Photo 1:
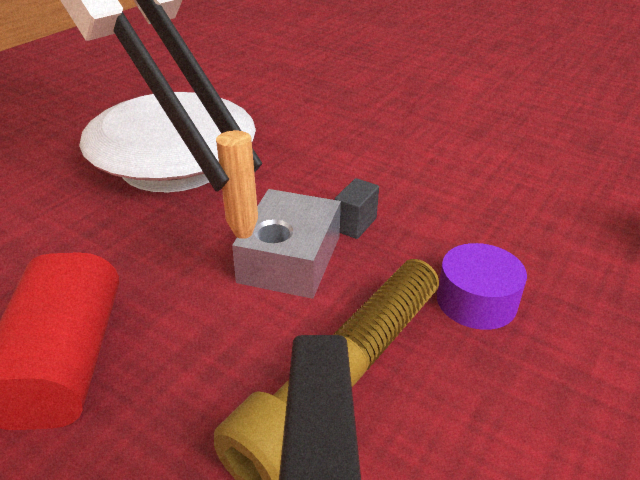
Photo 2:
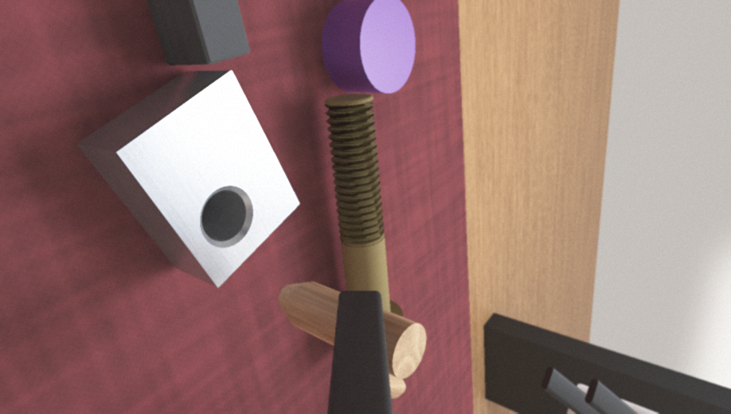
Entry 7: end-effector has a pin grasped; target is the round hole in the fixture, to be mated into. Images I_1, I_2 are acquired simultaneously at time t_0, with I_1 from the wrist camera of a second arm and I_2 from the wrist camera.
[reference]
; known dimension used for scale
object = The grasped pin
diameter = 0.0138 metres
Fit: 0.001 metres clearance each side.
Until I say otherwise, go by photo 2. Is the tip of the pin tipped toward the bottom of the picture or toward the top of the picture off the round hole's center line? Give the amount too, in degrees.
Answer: 1° up

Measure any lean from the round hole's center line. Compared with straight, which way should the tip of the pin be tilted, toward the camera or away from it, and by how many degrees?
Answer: Toward the camera, 2°

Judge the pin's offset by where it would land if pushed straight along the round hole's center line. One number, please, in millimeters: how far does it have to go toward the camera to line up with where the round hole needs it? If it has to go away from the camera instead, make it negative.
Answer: +19.9 mm

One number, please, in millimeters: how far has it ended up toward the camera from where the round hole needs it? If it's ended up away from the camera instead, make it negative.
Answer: -19.9 mm

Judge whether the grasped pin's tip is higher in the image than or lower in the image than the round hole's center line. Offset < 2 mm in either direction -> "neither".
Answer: lower

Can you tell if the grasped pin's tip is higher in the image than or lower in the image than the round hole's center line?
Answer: lower
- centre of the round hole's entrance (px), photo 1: (273, 231)
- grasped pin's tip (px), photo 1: (243, 233)
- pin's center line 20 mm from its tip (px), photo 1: (239, 194)
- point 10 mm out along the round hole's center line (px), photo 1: (272, 214)
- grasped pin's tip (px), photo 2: (288, 296)
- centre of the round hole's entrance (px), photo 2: (227, 216)
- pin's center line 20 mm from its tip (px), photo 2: (335, 317)
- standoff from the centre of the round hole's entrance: 15.9 mm
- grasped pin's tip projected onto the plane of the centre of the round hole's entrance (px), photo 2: (255, 282)
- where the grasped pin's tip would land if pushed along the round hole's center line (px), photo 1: (245, 261)

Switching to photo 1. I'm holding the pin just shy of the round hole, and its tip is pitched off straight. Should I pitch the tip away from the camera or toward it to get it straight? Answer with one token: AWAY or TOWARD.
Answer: AWAY

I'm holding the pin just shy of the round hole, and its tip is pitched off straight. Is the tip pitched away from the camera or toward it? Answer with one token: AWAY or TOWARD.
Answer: TOWARD

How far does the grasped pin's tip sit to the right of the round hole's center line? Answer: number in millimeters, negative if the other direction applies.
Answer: -13.7

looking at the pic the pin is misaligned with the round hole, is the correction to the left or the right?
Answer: to the right
